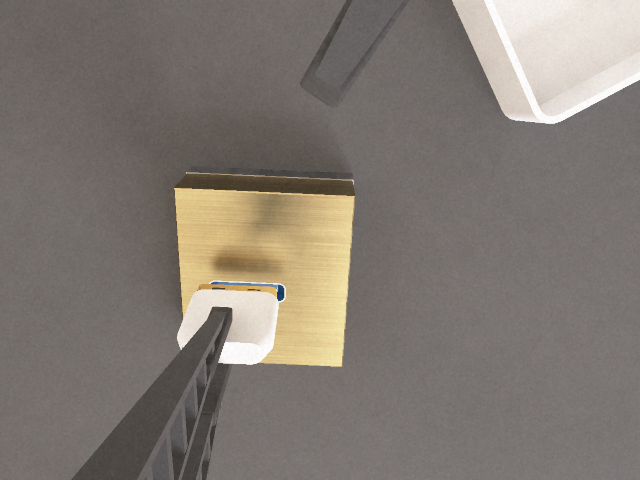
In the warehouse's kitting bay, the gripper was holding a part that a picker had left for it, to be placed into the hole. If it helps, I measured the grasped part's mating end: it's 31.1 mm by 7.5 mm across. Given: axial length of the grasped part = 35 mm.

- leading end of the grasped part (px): [237, 292]
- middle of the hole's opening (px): [247, 291]
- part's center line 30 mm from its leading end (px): [224, 343]
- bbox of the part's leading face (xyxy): [198, 283, 277, 301]
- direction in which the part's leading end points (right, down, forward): [0.02, -0.48, 0.88]
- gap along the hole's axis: 11.6 mm
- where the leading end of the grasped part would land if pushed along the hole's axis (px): [242, 279]
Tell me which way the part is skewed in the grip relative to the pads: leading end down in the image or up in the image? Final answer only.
up
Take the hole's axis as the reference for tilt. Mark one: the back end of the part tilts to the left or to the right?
right
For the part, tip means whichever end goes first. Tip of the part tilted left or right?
Left
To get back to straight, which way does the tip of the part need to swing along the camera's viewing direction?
Away from the camera
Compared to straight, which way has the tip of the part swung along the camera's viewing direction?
Toward the camera
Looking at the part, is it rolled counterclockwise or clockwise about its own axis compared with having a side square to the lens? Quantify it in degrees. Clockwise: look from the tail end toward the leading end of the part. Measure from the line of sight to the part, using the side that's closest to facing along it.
counterclockwise, 14 degrees
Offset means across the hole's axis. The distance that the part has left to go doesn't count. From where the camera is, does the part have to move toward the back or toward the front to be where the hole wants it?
back
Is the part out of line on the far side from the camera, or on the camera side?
On the camera side, 4.9 mm.
